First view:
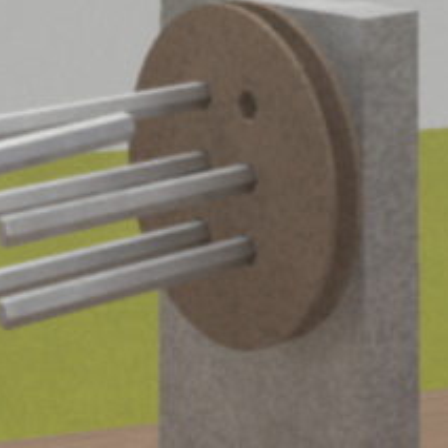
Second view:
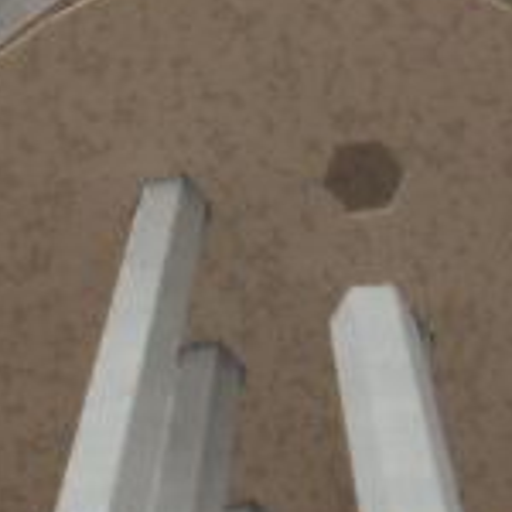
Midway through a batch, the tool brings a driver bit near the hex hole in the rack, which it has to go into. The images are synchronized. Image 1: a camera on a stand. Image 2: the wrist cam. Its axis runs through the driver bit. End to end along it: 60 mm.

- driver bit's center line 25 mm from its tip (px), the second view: (410, 508)
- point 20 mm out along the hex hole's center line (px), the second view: (364, 278)
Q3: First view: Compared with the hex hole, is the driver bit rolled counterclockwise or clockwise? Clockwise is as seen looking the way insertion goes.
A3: clockwise
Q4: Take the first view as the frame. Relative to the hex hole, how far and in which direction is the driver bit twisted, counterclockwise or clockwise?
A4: It's twisted 9° clockwise.
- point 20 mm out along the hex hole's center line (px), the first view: (162, 121)
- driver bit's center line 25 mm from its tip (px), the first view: (12, 155)
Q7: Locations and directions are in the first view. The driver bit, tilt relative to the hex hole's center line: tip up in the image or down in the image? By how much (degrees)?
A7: up, 3°
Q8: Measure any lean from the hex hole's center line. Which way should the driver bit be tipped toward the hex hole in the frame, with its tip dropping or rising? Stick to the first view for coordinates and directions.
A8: dropping
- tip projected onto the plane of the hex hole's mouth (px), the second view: (370, 172)
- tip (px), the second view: (371, 318)
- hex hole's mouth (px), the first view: (246, 105)
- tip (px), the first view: (127, 126)
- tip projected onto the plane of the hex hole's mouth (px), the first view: (248, 103)
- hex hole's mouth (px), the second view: (364, 178)
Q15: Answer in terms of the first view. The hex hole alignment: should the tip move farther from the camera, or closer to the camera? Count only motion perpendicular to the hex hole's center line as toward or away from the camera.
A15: farther
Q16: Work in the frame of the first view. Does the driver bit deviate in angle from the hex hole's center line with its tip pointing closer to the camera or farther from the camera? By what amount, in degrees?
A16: farther, 4°
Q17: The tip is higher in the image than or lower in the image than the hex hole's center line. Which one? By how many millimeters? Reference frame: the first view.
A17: higher, 0.3 mm
